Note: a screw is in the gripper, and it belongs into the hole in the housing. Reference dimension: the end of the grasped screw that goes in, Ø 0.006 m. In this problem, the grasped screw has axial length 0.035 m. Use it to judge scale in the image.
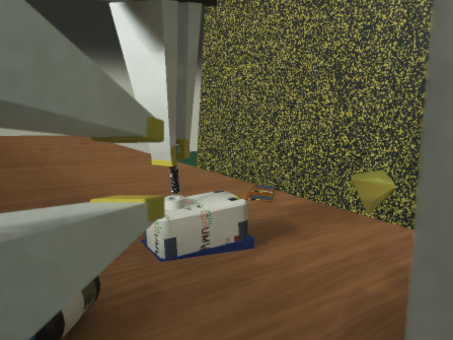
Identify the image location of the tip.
(175,192)
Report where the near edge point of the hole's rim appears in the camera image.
(174,199)
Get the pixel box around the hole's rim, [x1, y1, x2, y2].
[168, 196, 179, 199]
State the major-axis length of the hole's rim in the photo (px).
11
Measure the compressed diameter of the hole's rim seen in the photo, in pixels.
3
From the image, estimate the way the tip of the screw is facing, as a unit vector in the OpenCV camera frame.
[0.03, 0.96, 0.28]
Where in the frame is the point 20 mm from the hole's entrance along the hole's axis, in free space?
(172,169)
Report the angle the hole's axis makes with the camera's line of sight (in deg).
74
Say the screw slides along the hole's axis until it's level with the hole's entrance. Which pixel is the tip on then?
(176,198)
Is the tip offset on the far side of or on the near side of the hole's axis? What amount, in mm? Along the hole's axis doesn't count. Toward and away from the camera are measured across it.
Hard to tell from this view: probably between 2 mm to the near side and 8 mm to the far side. I'd look again from closer, or from another side.
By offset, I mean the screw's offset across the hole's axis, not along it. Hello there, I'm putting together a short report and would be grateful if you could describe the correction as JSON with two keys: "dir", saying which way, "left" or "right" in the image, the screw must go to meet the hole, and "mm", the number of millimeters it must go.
{"dir": "left", "mm": 1}
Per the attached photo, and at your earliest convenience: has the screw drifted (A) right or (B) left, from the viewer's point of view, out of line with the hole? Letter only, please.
A
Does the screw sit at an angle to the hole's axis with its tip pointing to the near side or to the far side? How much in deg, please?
Hard to tell from this view: somewhere between 20° to the near side and 9° to the far side. I'd look again from closer, or from another side.
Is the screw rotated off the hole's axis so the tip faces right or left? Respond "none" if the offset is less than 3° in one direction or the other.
none
